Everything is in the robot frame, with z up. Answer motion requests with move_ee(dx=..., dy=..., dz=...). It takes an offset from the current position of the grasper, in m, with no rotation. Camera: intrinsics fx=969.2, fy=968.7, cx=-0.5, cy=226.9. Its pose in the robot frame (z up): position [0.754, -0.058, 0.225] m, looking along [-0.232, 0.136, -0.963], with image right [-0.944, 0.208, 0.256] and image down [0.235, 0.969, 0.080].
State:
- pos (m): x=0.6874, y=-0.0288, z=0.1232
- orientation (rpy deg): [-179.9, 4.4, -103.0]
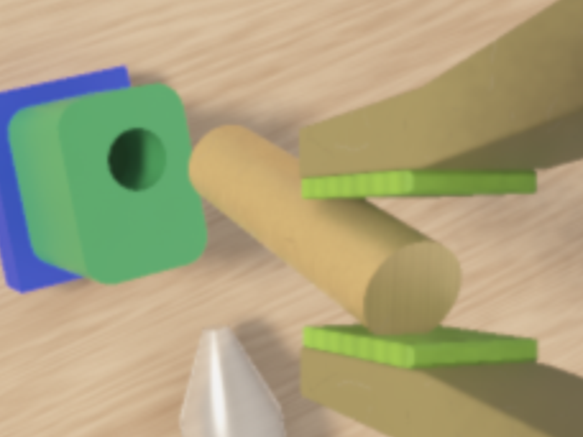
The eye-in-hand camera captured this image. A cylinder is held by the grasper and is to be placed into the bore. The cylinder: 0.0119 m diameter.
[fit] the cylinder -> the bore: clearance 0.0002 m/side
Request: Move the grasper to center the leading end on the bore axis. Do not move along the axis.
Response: move_ee(dx=-0.0045, dy=0.0010, dz=0.0000)
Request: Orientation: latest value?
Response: [-179.9, 4.4, -103.0]
